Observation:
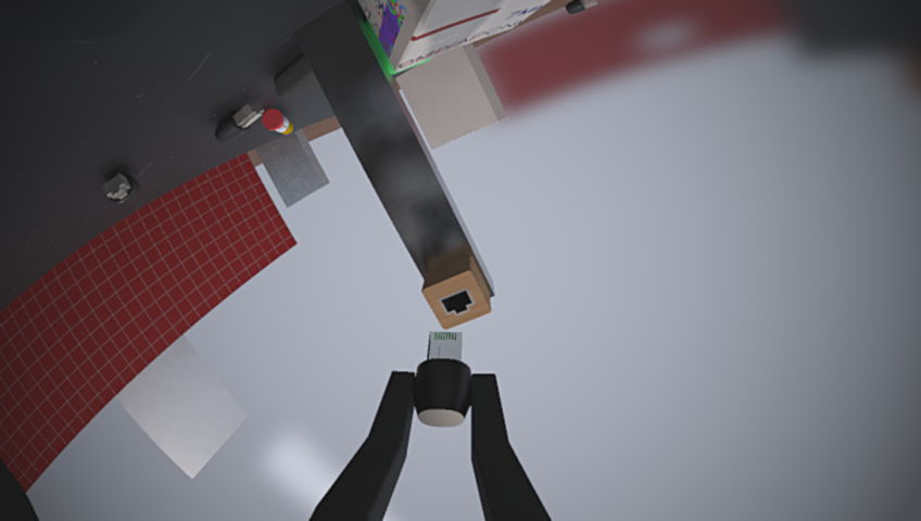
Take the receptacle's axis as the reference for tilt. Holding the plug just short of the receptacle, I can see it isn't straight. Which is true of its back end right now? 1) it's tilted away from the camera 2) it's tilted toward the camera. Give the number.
1
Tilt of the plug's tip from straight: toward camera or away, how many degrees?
Toward, 14°
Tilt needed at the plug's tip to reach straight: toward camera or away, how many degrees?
Away, 14°
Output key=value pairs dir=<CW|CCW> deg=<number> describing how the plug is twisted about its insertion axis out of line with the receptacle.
dir=CW deg=26
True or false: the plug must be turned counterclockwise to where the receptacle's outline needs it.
True
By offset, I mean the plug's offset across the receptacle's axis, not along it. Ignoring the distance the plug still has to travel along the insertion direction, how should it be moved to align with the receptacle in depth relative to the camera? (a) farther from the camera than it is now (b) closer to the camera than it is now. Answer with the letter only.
a
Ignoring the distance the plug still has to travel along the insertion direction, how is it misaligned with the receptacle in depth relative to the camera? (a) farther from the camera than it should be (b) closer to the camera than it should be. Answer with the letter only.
b
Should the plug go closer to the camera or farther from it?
Farther
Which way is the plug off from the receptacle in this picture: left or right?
left
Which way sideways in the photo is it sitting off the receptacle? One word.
left
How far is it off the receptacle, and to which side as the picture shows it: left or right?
3.2 mm to the left
